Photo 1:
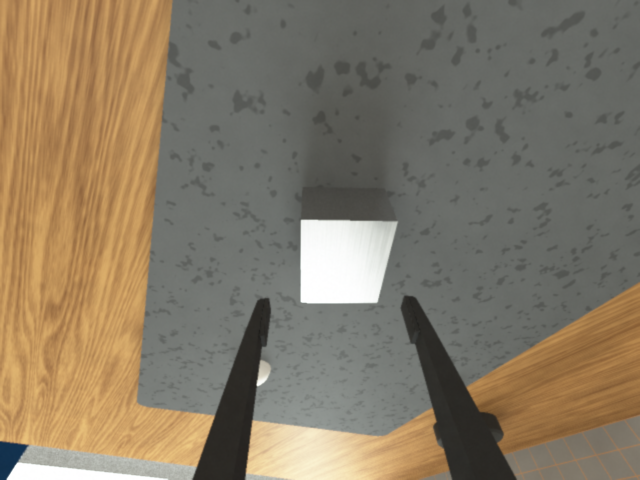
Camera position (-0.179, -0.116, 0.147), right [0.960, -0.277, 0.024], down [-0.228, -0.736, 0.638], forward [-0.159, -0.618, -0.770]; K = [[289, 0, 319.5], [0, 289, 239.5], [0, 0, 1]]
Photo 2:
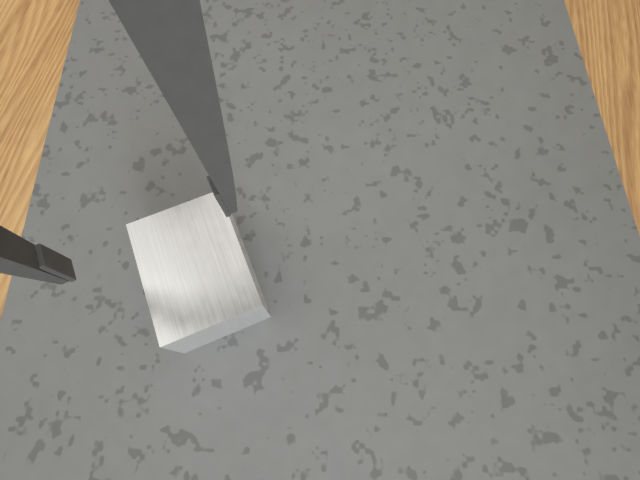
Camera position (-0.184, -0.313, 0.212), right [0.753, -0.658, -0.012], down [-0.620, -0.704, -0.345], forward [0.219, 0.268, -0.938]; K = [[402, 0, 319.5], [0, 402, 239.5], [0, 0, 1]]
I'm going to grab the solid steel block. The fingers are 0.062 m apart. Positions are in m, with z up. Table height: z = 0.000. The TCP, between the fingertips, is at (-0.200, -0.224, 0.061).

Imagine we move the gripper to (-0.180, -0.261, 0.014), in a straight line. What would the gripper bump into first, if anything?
The solid steel block

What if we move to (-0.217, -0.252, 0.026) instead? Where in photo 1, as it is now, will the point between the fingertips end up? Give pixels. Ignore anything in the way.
(317, 290)

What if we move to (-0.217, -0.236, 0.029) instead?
(308, 276)

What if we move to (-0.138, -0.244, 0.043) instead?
(456, 275)

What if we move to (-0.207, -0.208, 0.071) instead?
(311, 302)
